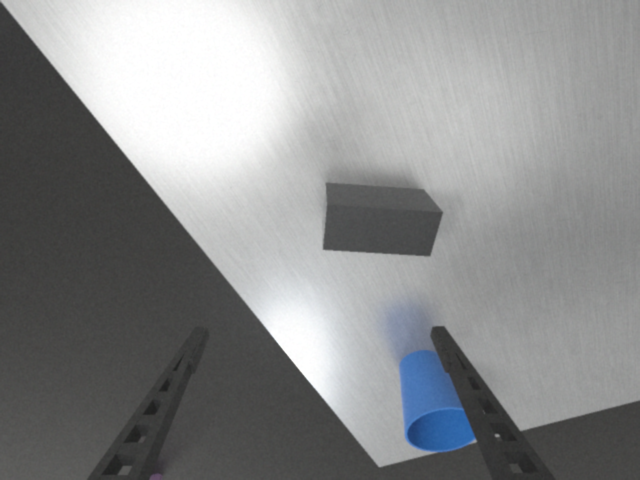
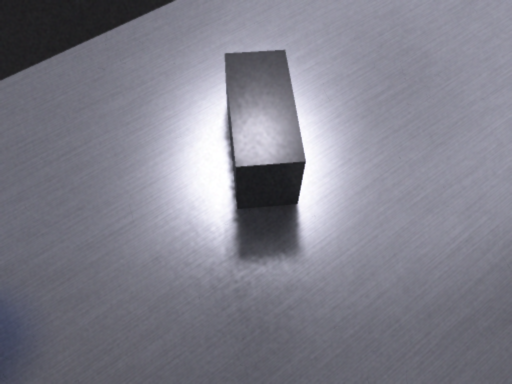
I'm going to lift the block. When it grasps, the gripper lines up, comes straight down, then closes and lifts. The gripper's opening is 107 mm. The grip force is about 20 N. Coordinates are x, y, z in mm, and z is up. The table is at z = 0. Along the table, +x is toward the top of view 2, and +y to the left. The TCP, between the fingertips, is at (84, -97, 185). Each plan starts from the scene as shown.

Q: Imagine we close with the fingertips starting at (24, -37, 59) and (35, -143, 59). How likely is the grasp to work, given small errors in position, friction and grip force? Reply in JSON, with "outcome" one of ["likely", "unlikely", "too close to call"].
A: {"outcome": "unlikely"}

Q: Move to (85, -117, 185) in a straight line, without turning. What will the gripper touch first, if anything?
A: Nothing

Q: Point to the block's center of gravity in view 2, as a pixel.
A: (261, 128)

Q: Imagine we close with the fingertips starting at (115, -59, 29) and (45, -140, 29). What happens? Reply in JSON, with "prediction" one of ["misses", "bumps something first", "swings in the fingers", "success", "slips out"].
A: {"prediction": "slips out"}

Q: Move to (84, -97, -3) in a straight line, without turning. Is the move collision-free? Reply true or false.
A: false

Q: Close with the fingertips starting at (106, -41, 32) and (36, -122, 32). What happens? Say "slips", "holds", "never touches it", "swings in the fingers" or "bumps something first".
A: slips

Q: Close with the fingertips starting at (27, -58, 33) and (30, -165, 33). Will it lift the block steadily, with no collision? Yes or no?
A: Yes

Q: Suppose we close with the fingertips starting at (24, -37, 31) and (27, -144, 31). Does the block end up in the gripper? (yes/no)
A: yes

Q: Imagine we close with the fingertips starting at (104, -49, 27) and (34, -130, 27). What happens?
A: It slips out as the fingers close.

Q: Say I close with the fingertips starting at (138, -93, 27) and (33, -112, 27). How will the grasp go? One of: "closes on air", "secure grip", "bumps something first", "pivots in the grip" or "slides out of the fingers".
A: bumps something first

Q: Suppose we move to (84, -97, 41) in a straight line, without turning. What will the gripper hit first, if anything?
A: The block

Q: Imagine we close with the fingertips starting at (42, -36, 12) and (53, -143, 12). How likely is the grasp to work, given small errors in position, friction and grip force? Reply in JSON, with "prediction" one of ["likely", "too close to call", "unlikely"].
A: {"prediction": "likely"}

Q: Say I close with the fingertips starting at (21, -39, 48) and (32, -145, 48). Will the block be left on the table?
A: No

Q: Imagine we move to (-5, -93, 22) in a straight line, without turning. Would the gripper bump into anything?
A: Yes
